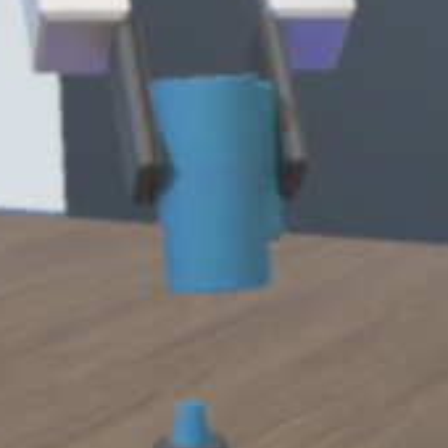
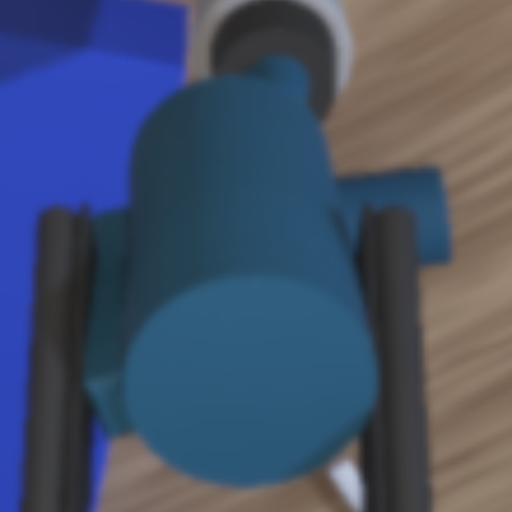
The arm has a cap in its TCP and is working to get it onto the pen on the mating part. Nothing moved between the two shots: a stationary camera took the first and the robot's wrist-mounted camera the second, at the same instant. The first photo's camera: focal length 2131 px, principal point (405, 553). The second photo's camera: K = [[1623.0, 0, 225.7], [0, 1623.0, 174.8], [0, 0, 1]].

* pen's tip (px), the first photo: (189, 404)
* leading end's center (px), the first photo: (218, 286)
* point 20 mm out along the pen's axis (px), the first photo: (186, 274)
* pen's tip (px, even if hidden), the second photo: (278, 108)
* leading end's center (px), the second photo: (229, 166)
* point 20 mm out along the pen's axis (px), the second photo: (287, 195)
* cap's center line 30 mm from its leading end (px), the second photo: (249, 380)
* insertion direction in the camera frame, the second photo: [-0.01, -0.38, 0.93]
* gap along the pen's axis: 18.3 mm
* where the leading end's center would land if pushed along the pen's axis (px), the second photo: (227, 90)
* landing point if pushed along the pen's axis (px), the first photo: (221, 404)
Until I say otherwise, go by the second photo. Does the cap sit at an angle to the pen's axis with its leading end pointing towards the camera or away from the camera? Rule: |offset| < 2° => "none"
towards
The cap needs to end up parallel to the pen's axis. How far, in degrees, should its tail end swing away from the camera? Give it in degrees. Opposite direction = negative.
-5
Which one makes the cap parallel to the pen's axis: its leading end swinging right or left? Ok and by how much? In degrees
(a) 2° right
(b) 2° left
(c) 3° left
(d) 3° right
a
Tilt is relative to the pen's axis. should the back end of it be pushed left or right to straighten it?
left
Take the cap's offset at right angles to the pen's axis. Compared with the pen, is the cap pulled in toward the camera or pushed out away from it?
Pulled in
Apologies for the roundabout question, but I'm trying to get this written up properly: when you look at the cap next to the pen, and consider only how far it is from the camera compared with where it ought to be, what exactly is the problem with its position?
It's too close to the camera
